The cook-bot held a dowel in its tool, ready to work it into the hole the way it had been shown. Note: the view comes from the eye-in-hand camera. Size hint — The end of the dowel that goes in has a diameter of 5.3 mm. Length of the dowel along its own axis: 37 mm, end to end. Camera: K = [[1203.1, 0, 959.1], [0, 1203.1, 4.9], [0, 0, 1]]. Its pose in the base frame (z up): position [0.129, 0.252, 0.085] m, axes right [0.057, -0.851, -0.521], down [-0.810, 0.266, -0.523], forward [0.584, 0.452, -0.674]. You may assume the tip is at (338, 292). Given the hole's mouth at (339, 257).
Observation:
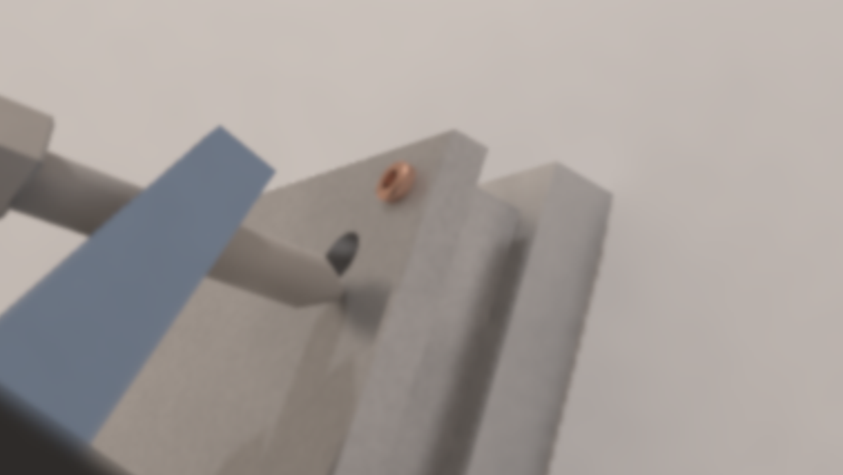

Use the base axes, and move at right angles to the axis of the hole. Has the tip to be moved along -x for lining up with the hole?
no

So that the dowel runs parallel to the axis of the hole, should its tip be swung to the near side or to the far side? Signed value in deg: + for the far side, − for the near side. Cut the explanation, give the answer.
2

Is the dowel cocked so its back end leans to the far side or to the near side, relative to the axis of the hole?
far side

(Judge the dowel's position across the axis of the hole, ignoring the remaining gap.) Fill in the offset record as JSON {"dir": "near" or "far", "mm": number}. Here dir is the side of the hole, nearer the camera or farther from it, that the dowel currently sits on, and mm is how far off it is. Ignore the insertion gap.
{"dir": "near", "mm": 4}

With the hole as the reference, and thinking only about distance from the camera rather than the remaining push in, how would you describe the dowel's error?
Closer to the camera than the target

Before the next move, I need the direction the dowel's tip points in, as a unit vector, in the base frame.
[0.03, -0.05, -1.00]

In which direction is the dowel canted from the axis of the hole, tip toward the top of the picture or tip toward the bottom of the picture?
up

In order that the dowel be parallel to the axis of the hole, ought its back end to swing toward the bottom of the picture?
no

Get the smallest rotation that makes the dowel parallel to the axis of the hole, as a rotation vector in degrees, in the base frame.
[3, 1, 0]

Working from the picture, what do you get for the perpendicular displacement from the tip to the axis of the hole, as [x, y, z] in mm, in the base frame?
[4.3, 2.7, 0.0]

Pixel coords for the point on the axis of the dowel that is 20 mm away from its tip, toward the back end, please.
(133, 218)

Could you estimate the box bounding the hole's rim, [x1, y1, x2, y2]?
[319, 231, 359, 284]

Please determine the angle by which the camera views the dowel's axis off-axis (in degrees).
65

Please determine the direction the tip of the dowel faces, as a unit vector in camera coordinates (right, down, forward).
[0.56, 0.49, 0.67]

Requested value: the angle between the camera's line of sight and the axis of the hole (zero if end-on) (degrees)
63

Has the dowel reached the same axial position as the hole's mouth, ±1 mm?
yes

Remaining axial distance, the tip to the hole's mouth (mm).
0 mm

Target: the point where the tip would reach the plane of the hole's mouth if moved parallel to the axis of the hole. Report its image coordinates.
(340, 293)
